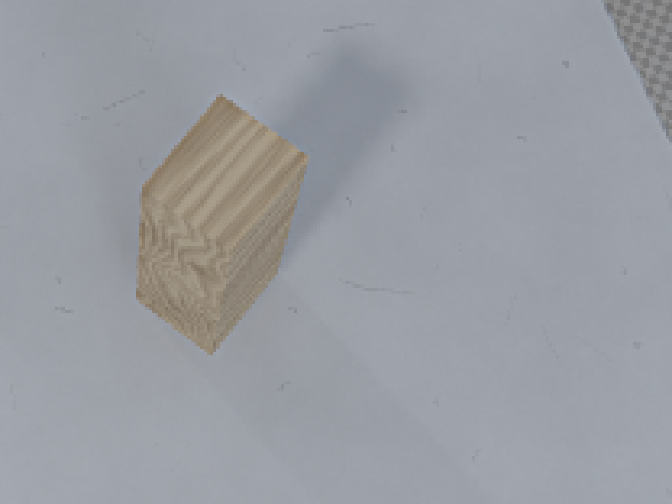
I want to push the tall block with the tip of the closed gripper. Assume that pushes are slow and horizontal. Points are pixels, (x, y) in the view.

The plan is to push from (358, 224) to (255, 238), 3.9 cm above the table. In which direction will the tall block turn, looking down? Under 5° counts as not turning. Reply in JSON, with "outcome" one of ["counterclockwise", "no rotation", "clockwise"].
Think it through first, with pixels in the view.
In the view, it goes mostly left.
The center of mass is at (215, 233). Projected to the push's height, it's at (213, 244).
The push's line passes through the center of mass.
Pushing left, through the center of mass, slides it with almost no turn.
Answer: {"outcome": "no rotation"}
